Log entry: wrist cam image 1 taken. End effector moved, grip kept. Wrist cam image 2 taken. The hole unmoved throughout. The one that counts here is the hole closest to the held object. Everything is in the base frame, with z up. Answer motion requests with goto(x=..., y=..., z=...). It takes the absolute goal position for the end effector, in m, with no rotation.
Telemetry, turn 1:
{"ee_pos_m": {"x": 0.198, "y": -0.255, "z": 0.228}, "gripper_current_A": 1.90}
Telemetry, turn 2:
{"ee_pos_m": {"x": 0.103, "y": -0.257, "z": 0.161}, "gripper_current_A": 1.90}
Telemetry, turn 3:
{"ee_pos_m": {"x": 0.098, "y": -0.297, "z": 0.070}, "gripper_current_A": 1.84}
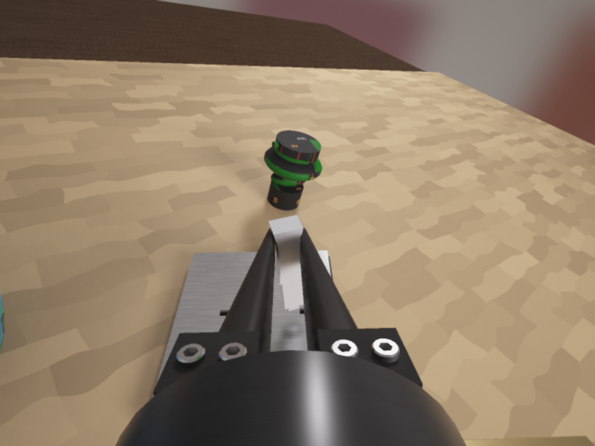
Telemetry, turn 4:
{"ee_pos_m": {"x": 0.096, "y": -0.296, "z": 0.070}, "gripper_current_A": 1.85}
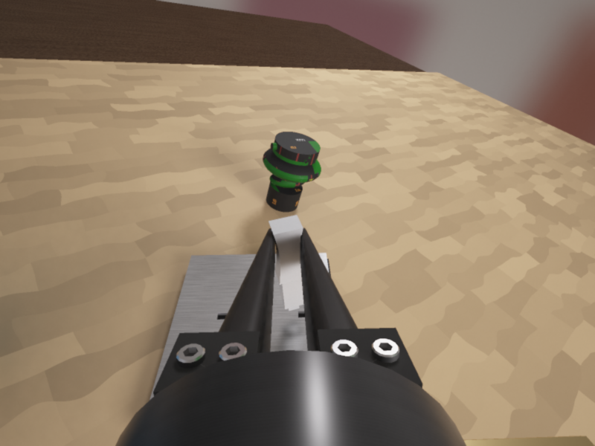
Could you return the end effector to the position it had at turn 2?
goto(x=0.103, y=-0.257, z=0.161)
